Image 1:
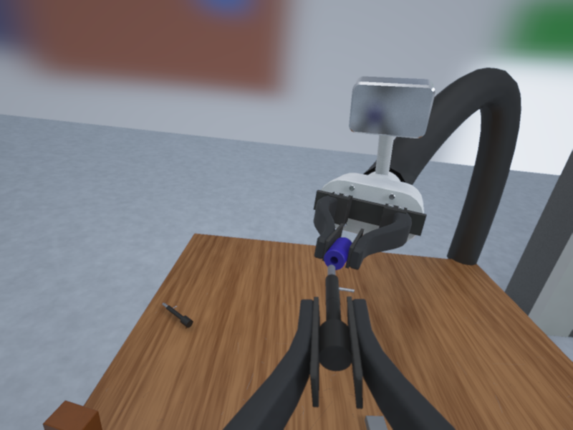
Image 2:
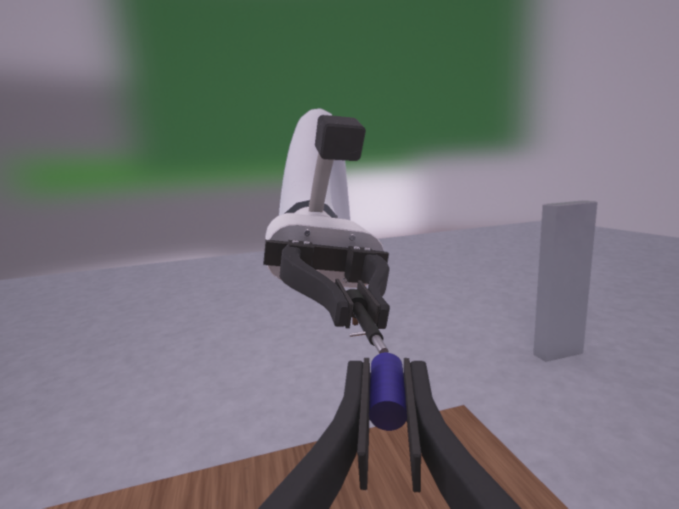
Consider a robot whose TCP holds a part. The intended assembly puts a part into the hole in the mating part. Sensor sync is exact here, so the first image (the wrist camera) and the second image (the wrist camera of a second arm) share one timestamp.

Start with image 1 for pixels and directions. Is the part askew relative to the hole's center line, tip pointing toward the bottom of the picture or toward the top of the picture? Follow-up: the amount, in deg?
Up, 8°

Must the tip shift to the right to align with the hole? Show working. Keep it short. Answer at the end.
Tip at (331, 268), hole at (334, 260)
Gap along the axis ≈ 8.8 mm
Pushed straight in, it lands at (335, 261)
Its miss has a component of 1.4 px to the right
Scale that way ≈ 1.89 px/mm
Offset = 1.4 / 1.89 = 0.7 mm
=> No
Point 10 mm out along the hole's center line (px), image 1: (329, 267)
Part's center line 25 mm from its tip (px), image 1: (332, 298)
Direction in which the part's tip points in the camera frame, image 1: [0.11, -0.36, 0.93]
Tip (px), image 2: (384, 352)
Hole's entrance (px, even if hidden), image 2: (386, 365)
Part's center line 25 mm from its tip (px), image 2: (367, 324)
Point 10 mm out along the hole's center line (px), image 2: (386, 348)
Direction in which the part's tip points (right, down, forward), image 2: [0.19, 0.24, -0.95]
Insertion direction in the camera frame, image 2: [-0.10, 0.35, -0.93]
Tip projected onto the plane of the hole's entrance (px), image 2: (384, 366)
